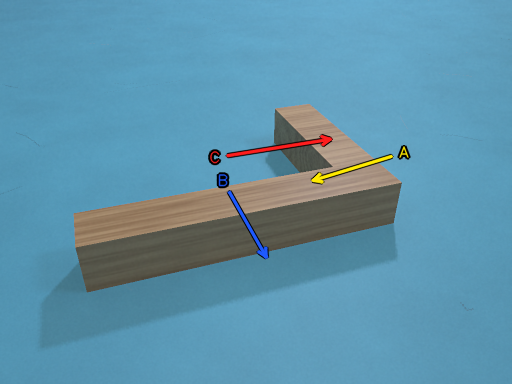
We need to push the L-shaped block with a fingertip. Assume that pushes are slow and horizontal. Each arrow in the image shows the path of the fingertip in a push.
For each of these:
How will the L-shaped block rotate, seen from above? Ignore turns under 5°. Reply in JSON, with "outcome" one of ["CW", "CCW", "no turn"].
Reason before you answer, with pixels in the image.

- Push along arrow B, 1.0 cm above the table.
Center of mass: [275, 190]
Path: [229, 192] to [266, 256]
Looking along the push, its line passes 2.3 cm right of the center of mass.
Pushing on the right turns it counterclockwise.
Answer: {"outcome": "CCW"}
